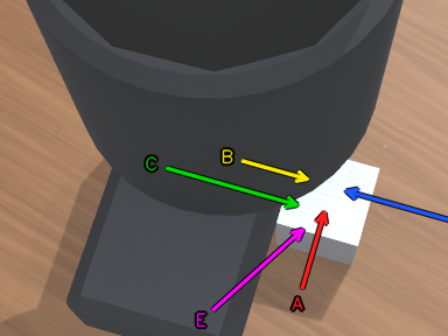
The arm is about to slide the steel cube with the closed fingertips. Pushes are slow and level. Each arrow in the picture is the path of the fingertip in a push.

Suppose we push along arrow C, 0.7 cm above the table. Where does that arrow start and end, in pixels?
From (167, 168) to (296, 204)

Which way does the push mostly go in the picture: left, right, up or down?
right

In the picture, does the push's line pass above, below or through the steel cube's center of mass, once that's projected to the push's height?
Through it

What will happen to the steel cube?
It slides along with almost no turn.
